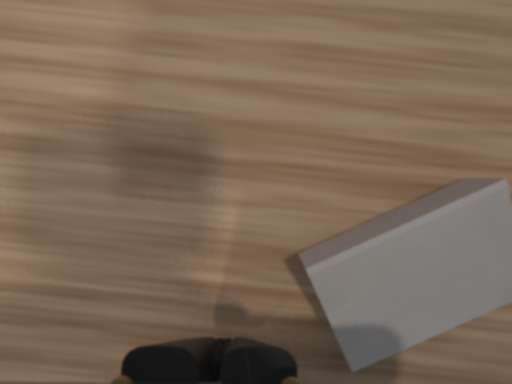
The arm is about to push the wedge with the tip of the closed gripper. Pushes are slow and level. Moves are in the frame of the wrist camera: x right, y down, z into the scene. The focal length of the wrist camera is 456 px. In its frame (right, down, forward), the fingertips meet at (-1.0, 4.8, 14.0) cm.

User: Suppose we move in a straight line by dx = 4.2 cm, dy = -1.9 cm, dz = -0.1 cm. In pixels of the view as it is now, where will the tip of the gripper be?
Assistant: (361, 283)

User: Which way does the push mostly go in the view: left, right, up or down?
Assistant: right

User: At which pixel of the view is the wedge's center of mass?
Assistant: (409, 264)

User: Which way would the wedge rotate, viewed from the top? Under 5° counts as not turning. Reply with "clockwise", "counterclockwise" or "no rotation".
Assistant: no rotation

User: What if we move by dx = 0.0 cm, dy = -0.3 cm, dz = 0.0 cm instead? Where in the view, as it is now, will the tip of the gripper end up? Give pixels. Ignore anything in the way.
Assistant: (224, 336)

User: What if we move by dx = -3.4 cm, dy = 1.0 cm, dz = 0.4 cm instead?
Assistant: (115, 373)

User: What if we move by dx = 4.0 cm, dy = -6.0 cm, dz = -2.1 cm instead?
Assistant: (371, 144)

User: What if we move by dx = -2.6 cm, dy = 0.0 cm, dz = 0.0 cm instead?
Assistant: (138, 346)
